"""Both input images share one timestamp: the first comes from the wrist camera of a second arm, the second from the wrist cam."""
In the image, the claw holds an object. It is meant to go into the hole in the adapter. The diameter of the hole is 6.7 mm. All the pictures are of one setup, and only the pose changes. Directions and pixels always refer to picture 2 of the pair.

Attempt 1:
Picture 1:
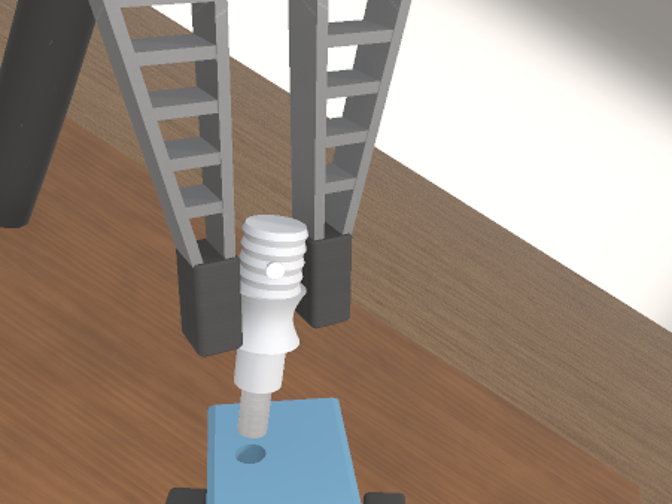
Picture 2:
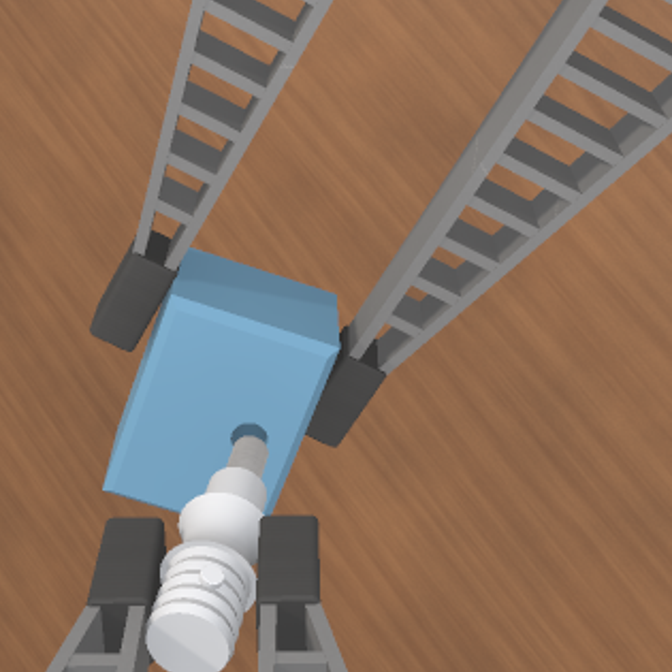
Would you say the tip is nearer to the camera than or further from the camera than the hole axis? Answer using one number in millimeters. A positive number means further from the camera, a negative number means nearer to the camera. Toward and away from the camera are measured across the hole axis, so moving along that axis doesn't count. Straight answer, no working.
-3
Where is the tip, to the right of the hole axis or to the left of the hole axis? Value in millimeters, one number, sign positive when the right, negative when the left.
0
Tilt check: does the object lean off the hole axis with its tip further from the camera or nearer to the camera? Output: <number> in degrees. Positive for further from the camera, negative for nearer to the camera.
-4
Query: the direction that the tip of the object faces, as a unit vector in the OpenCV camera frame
[0.18, -0.38, 0.91]
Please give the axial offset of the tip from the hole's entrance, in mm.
9

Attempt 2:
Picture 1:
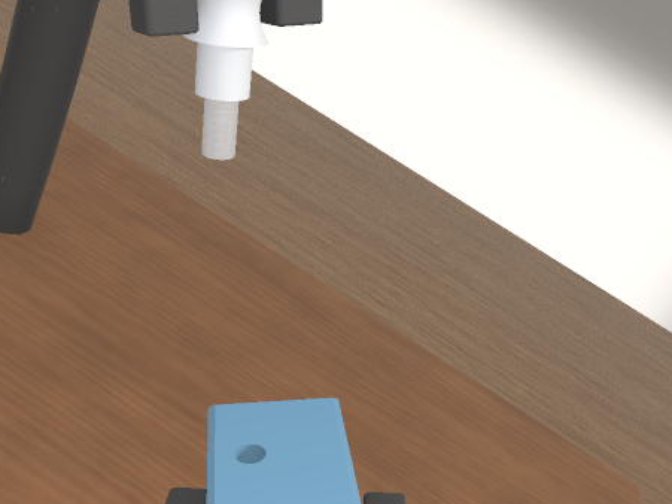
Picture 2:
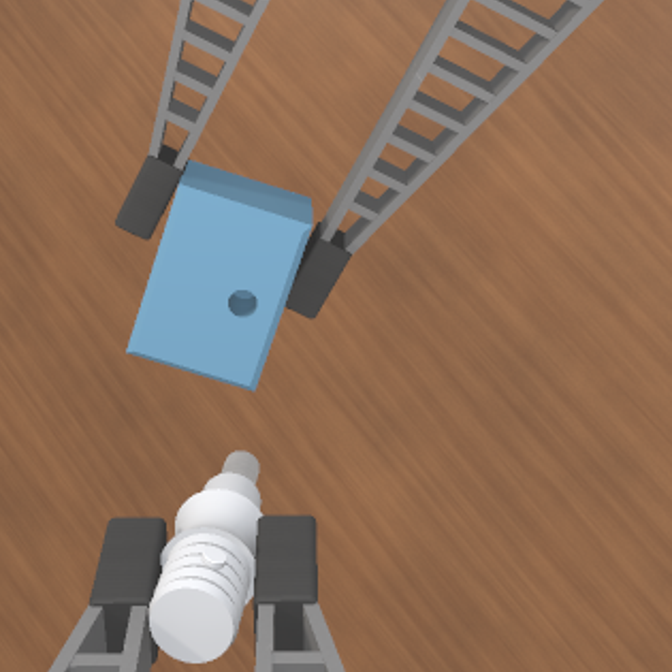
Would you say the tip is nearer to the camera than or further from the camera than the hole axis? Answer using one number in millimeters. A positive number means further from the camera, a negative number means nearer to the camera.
3
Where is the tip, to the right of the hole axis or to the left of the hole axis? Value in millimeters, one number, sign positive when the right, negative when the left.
3
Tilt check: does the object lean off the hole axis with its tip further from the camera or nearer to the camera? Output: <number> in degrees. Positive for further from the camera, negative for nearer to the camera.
0
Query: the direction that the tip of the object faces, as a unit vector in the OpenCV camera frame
[0.13, -0.24, 0.96]
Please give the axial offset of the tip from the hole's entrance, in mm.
68
